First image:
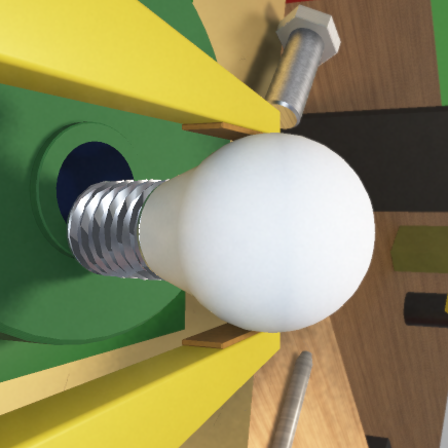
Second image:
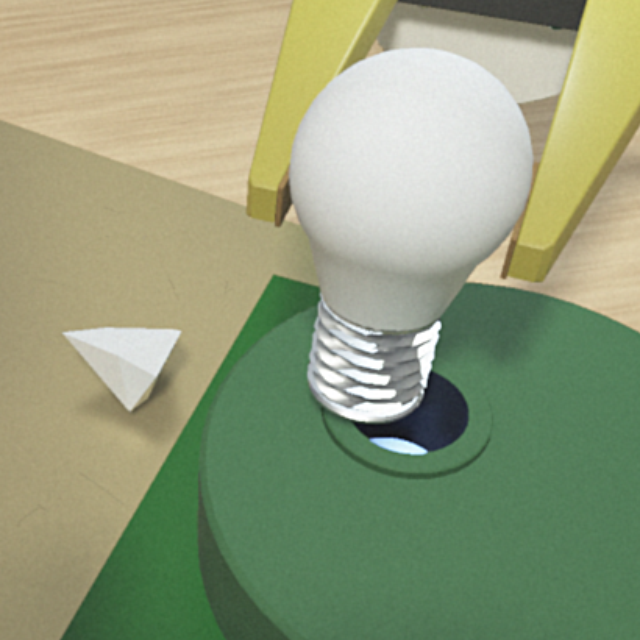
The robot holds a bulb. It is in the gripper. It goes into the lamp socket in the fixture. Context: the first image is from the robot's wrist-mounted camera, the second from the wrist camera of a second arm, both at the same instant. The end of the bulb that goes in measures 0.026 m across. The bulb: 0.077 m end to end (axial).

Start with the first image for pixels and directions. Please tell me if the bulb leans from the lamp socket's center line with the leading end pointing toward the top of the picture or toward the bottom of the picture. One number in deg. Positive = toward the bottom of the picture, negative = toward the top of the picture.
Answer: 0
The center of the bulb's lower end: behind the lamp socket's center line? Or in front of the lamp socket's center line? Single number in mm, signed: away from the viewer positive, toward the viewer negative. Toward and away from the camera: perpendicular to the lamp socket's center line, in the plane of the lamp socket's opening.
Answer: 0
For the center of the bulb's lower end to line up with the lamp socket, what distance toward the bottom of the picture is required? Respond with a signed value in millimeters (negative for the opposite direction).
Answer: -10
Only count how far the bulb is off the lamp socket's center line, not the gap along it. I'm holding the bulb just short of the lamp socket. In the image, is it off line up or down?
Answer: down
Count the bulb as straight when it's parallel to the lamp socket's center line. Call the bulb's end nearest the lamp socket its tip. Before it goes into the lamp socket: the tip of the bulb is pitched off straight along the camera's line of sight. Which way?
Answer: Away from the lens
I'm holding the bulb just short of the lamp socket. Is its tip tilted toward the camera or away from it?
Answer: Away from the camera.
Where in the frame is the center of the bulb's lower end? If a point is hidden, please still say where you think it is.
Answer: (107, 228)
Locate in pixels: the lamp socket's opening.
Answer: (99, 191)
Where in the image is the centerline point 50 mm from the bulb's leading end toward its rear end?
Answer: (260, 231)
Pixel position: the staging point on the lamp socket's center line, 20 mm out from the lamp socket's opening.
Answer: (160, 190)
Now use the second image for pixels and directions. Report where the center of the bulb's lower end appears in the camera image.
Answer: (363, 388)
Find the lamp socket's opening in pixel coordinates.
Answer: (407, 407)
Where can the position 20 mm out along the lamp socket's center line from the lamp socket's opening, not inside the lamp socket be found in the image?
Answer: (421, 342)
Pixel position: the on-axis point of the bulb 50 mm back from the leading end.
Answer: (403, 191)
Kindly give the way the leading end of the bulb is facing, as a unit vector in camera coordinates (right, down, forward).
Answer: [-0.02, 0.77, 0.64]
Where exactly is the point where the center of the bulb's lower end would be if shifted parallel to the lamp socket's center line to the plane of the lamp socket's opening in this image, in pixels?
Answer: (362, 395)
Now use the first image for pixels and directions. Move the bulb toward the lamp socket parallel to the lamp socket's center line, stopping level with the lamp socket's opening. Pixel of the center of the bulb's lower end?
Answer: (100, 228)
